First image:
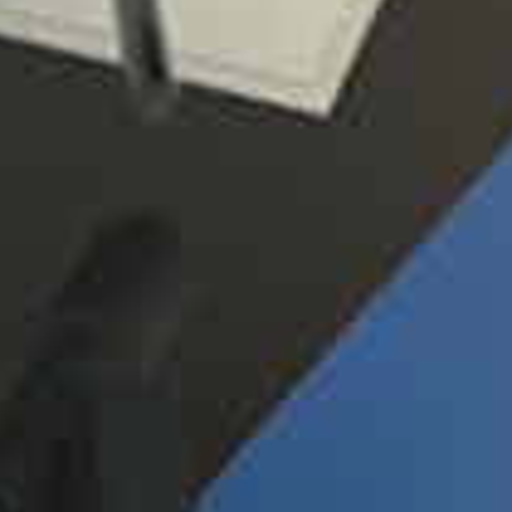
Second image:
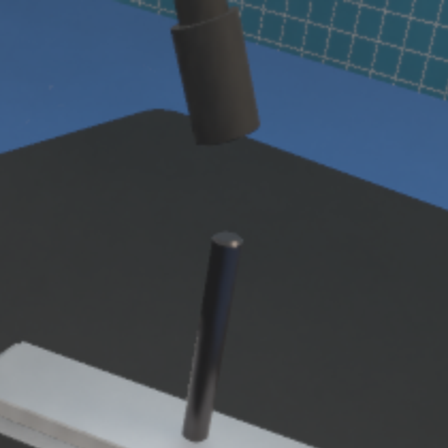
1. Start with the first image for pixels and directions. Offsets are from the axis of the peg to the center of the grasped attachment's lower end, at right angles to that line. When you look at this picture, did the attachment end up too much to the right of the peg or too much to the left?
left
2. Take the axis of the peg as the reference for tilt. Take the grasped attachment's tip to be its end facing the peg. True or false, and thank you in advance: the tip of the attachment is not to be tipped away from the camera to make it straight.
True
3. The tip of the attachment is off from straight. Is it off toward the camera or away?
away
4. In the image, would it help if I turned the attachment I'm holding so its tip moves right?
No
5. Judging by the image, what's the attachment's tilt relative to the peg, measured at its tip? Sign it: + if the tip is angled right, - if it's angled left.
20°
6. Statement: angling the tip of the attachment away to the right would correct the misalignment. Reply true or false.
false
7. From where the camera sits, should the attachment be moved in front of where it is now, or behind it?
in front
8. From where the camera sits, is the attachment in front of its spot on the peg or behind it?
behind
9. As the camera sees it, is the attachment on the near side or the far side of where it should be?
the far side
